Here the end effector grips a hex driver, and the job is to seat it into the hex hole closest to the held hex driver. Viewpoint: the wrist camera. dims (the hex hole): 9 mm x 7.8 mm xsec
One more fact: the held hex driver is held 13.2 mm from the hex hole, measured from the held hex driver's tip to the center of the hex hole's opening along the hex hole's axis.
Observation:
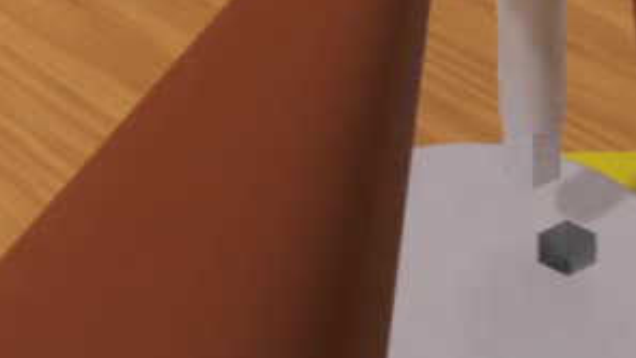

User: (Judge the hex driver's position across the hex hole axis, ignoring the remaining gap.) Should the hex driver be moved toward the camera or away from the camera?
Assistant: toward the camera
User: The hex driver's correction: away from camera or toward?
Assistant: Toward the camera.
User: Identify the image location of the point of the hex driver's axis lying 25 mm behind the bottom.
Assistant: (532, 16)
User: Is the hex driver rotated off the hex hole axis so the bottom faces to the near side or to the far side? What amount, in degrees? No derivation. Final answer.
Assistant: near side, 3°
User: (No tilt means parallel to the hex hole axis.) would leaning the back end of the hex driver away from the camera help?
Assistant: no
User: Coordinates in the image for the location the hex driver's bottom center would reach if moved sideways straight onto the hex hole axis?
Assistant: (567, 180)
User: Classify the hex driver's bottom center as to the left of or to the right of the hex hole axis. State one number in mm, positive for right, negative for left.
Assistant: -4.5
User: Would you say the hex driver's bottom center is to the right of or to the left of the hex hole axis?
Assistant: left
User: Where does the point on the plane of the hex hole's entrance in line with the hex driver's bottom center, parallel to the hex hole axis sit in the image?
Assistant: (533, 235)
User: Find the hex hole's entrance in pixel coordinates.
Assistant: (567, 247)
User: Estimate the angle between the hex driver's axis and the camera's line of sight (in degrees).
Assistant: 44°
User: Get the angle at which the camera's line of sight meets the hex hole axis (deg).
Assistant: 38°
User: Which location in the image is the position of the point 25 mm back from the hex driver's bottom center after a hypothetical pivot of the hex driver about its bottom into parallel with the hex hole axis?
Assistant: (529, 23)
